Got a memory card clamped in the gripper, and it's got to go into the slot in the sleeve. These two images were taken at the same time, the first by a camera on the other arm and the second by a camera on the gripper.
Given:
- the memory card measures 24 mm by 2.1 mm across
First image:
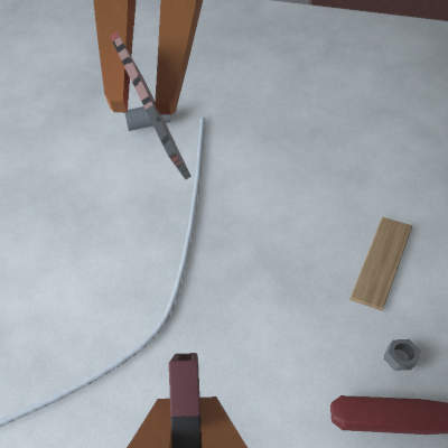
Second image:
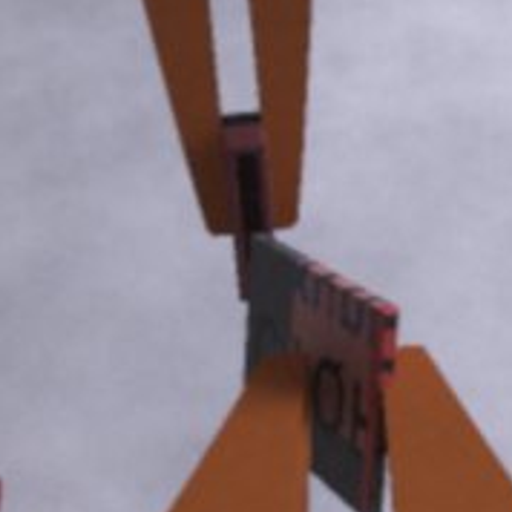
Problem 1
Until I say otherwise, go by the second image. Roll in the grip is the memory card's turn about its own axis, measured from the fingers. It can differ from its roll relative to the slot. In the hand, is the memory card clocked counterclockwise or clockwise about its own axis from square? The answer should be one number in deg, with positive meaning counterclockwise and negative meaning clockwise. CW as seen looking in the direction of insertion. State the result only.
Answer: -9
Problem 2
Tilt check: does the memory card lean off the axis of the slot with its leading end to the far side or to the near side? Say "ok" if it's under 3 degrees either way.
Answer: ok
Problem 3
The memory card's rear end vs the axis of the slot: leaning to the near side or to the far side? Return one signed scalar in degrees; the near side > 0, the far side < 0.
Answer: 1
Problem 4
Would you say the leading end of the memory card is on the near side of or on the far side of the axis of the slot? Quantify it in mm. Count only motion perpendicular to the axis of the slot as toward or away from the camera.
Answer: 5 mm to the near side
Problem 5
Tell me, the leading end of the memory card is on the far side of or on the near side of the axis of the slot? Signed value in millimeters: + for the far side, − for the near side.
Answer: -5
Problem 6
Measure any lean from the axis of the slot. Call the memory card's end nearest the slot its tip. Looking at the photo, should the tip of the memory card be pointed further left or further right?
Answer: It should be pointed further right.
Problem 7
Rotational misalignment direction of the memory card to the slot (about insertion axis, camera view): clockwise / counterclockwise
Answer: clockwise
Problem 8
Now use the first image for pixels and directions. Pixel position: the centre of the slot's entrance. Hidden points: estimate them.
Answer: (184, 356)
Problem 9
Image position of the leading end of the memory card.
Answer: (181, 167)
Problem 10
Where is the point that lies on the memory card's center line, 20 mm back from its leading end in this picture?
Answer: (148, 100)
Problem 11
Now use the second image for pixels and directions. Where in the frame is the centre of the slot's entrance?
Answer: (252, 225)
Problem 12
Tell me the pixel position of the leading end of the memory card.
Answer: (252, 322)
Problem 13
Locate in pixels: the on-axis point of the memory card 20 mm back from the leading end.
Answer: (327, 377)
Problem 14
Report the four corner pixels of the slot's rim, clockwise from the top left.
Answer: (234, 156), (256, 153), (270, 290), (248, 293)
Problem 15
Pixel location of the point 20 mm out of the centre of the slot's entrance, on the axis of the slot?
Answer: (257, 266)
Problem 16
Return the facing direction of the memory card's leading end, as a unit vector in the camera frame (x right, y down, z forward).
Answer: [-0.48, -0.22, 0.85]
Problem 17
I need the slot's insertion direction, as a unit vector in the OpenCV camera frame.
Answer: [-0.09, -0.30, 0.95]
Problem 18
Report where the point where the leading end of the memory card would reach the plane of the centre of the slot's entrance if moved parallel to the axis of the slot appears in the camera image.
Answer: (242, 200)
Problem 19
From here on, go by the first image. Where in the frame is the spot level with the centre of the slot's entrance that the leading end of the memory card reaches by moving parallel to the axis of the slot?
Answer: (189, 357)
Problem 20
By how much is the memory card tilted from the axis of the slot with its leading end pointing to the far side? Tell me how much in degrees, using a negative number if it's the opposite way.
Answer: 1
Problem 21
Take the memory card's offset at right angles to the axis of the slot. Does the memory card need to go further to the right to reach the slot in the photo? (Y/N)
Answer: N
